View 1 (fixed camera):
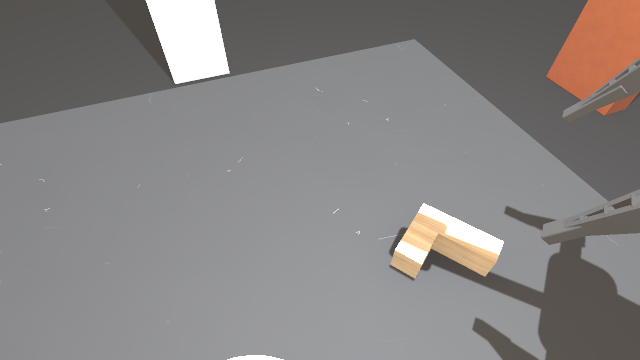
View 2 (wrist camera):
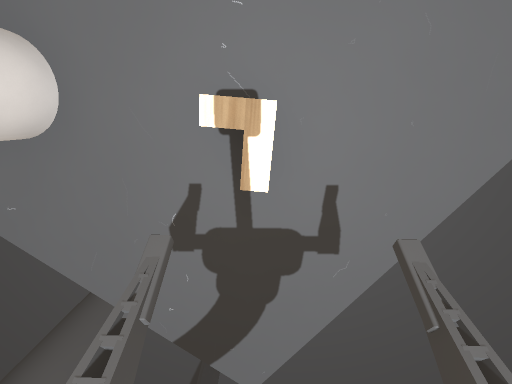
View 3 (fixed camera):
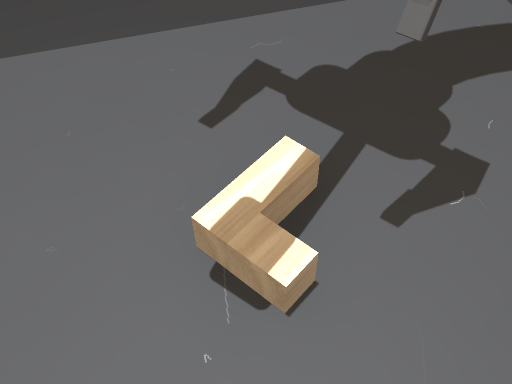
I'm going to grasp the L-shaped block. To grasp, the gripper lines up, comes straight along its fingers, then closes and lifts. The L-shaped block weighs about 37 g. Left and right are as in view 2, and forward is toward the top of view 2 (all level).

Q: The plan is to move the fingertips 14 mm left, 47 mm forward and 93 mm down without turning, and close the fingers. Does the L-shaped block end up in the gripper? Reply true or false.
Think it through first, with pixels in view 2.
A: Open fingertips: [190, 133] and [327, 134]
Their height above the table: 17 mm
Way in: clear.
The fingers overlap it by 10 mm from their tips.
Width at the pads: 23 mm
Once gripped, the pads press on it about 5° from head-on.
Weight: about 37 g
Center of mass: [247, 135]
The pads can hold that.
Answer: true
